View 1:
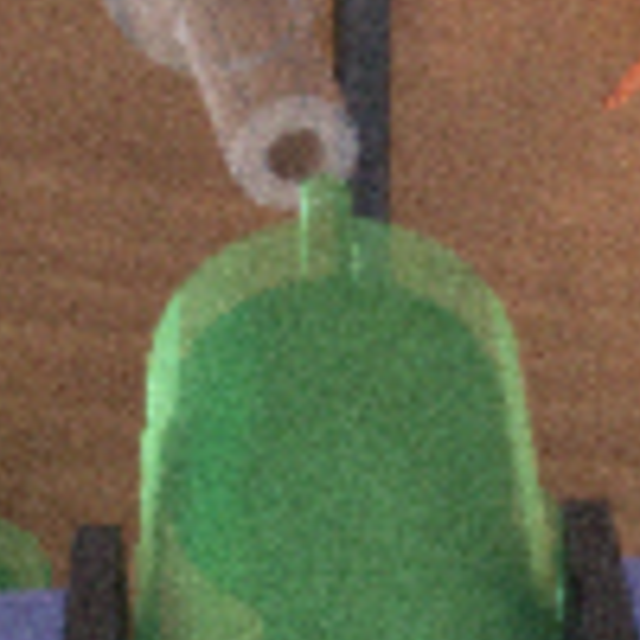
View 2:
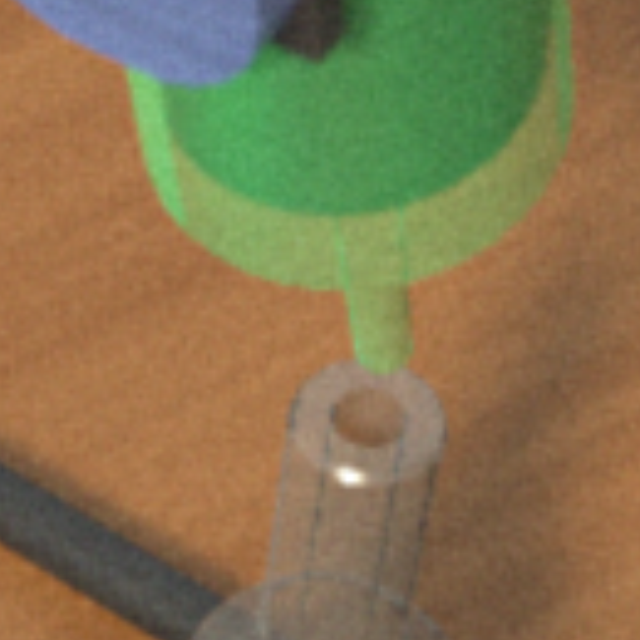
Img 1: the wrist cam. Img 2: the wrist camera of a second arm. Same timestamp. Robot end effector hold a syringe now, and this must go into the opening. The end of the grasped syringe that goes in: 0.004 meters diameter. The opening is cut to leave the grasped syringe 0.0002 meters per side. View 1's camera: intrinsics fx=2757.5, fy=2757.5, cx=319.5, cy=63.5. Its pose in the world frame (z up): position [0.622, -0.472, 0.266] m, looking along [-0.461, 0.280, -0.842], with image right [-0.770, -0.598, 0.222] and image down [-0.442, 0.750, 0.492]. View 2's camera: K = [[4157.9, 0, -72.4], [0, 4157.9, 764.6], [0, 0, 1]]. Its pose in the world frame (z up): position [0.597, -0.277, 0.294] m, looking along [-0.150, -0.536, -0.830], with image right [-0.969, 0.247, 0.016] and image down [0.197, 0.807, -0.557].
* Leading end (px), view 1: (324, 193)
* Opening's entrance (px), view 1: (296, 156)
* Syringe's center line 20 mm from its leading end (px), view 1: (332, 353)
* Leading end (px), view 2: (384, 349)
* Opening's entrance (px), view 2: (369, 417)
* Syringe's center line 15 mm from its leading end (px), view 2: (365, 195)
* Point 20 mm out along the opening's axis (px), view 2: (408, 180)
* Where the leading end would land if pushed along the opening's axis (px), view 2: (374, 408)
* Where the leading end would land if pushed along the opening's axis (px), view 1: (307, 153)
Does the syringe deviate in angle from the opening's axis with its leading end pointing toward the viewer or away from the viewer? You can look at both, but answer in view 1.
Away
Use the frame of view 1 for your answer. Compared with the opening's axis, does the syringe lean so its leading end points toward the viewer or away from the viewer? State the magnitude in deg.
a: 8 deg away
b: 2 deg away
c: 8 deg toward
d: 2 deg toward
a
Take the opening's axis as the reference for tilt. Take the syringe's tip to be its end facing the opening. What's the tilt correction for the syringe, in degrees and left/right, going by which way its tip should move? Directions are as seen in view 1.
9° left
